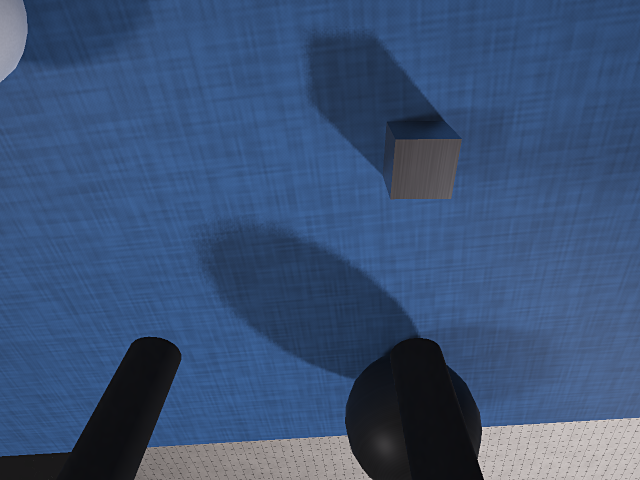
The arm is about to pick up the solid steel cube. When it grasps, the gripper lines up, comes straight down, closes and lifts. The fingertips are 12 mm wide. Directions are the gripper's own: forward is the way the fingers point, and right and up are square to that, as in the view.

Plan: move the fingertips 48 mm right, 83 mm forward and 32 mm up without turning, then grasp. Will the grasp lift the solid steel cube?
Yes
